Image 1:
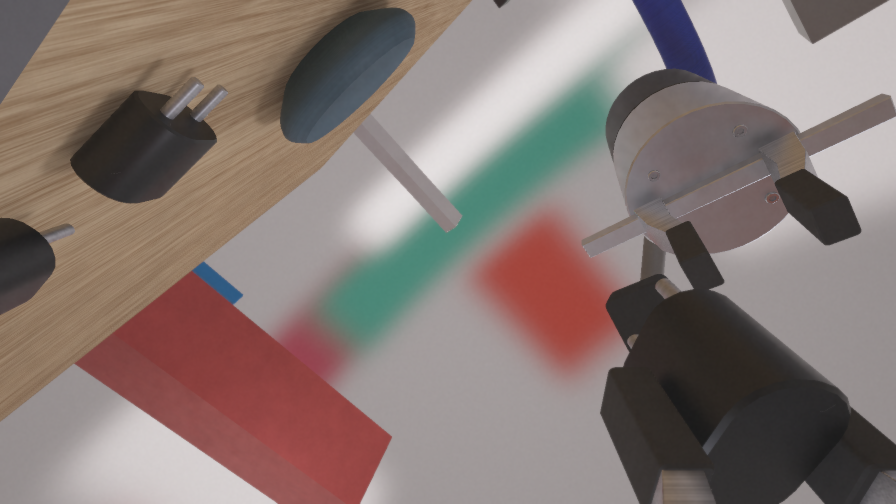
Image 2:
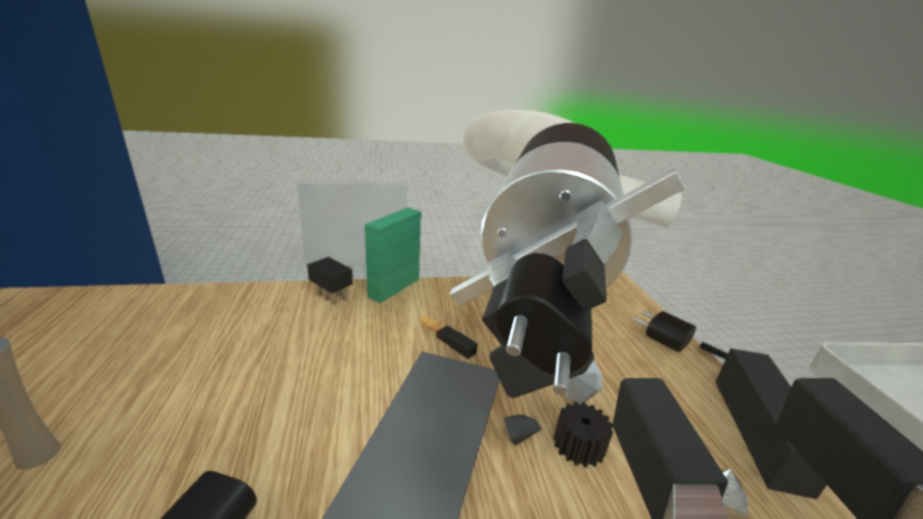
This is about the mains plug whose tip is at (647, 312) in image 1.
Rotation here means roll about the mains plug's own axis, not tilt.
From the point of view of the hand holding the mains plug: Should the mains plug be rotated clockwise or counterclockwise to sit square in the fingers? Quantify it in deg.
counterclockwise, 14°
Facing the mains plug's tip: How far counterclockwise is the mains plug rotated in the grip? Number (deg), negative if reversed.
14
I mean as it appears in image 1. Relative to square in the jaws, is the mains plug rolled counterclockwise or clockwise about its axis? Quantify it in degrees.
clockwise, 14°
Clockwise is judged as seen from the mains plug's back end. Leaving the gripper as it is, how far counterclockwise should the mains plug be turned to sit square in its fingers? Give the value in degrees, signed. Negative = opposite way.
14
